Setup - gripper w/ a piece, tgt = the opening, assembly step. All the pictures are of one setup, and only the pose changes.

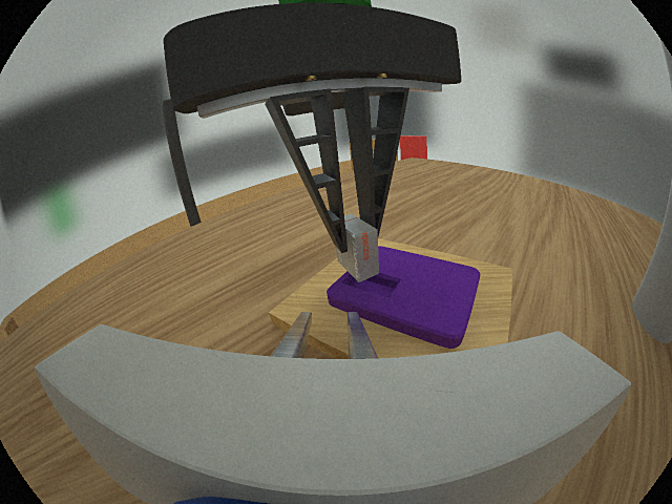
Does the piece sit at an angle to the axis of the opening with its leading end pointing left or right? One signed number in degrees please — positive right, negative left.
0.8
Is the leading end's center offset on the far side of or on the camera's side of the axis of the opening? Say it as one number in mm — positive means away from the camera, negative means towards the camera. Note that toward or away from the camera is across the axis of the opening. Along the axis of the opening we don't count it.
5.7
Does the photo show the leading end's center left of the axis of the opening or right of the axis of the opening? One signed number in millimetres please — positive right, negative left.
-8.8
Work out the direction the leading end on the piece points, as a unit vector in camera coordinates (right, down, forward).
[0.12, 0.83, 0.55]

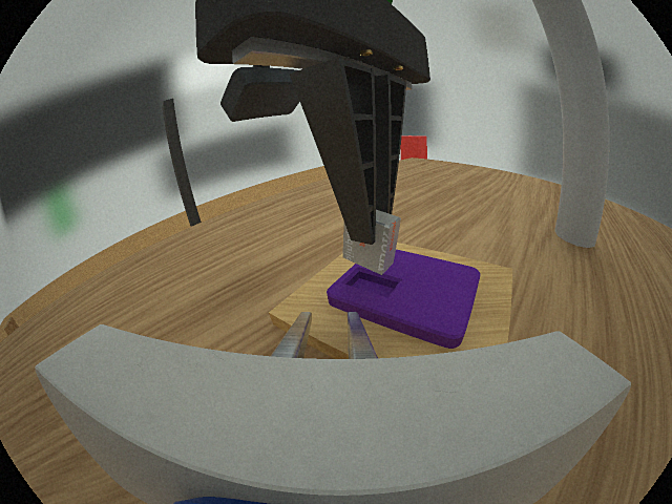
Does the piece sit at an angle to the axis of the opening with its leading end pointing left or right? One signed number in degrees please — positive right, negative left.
-7.7
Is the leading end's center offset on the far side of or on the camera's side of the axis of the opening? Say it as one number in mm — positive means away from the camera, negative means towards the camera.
1.3
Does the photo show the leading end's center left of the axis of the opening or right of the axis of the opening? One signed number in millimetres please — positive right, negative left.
-2.0
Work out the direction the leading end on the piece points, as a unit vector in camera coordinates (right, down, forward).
[-0.03, 0.81, 0.58]

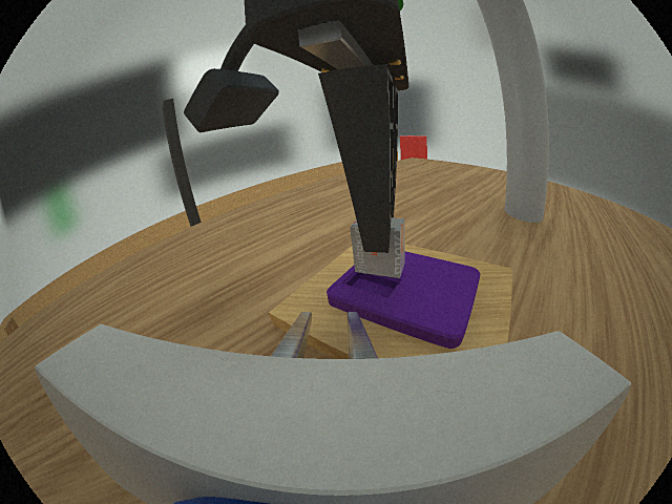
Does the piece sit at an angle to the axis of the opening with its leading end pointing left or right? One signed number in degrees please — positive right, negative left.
1.1
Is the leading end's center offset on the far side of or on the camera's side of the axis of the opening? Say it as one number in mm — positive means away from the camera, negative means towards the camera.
-0.8
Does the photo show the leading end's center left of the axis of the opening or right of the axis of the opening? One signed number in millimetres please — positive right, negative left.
5.4
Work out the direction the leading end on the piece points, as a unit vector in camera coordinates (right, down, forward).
[0.13, 0.84, 0.52]

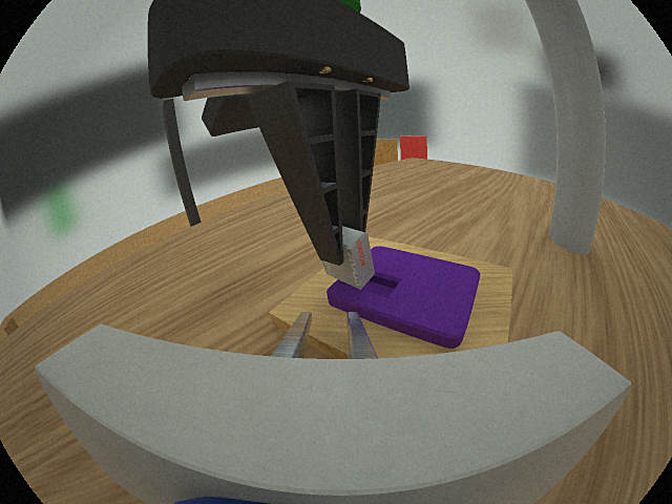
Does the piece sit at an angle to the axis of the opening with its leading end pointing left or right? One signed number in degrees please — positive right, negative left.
6.4
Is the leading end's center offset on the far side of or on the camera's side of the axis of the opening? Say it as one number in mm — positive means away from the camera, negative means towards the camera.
-1.1
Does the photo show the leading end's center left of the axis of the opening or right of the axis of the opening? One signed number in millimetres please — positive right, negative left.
-13.5
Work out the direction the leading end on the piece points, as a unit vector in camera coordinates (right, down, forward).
[0.22, 0.75, 0.63]

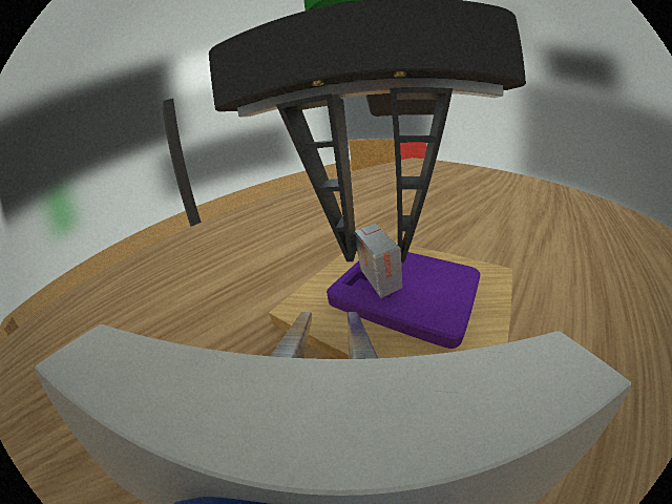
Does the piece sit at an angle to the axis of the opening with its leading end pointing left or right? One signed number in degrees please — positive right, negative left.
5.0
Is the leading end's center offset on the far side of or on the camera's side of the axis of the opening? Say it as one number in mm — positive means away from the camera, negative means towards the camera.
-3.6
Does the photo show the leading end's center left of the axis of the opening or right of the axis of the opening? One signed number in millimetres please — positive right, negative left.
5.7
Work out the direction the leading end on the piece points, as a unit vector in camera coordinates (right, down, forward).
[0.20, 0.75, 0.63]

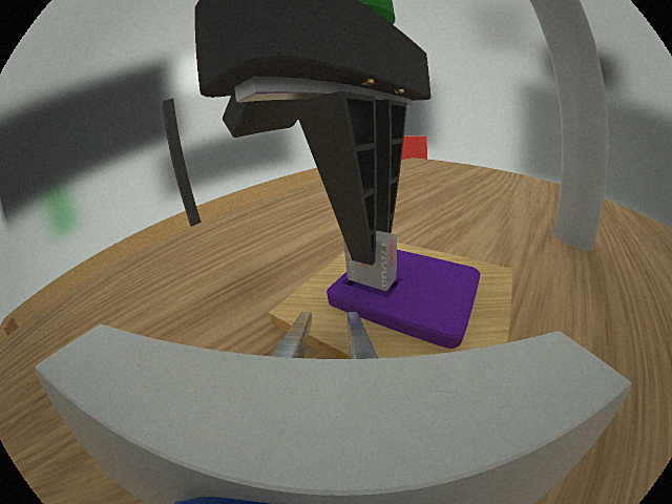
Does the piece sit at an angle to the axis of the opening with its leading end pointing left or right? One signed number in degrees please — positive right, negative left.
0.0
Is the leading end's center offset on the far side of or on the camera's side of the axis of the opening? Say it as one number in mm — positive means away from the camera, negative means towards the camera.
0.0
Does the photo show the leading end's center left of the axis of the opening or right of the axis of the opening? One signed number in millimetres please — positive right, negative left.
0.0
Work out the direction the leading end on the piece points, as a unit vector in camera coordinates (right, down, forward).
[0.10, 0.86, 0.50]

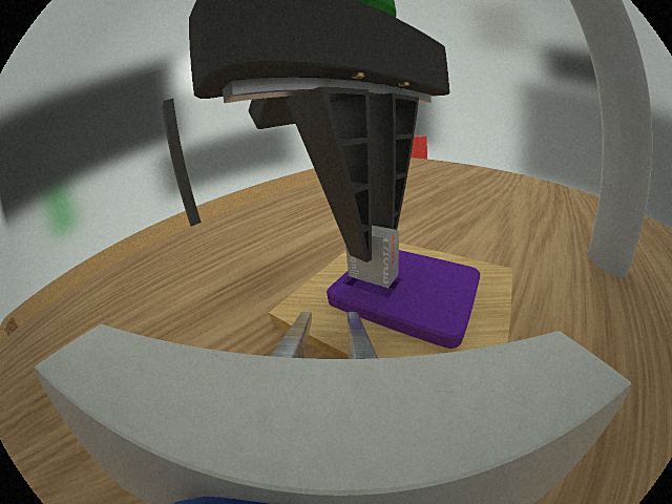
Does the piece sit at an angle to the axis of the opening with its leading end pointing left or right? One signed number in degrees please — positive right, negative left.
0.0
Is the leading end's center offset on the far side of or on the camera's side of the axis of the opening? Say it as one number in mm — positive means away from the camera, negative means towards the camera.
-0.6
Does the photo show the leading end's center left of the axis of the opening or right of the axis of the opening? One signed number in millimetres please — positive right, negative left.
1.0
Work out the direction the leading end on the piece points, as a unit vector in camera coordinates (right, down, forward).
[0.10, 0.86, 0.50]

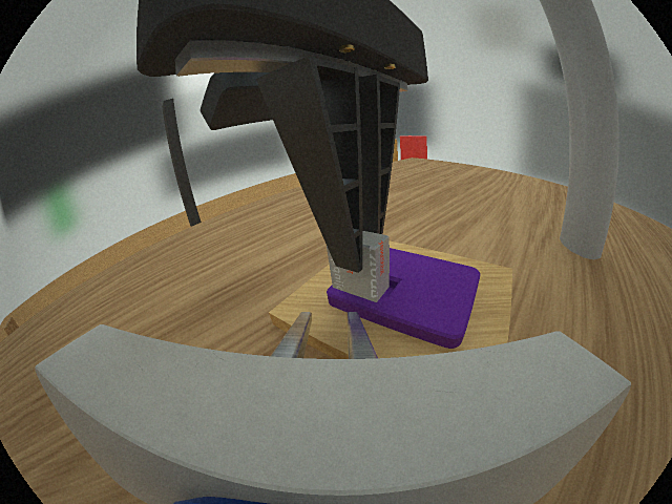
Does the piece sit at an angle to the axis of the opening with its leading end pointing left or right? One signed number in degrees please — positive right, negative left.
0.0
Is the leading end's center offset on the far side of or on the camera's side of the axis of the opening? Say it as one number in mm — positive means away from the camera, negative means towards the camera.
-19.8
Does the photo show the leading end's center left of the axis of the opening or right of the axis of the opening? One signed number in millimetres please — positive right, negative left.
-7.0
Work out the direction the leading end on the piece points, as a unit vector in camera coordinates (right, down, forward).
[0.10, 0.86, 0.50]
